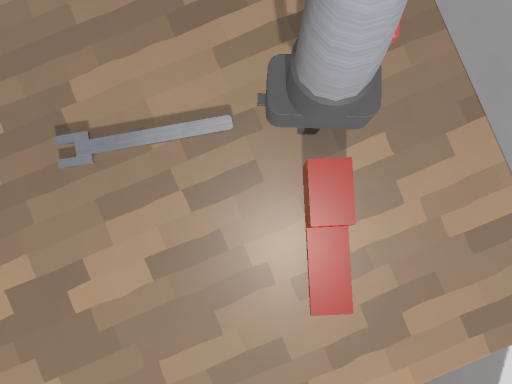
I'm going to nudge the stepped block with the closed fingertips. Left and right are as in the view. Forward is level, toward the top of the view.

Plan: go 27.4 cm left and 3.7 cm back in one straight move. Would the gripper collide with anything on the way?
Yes.
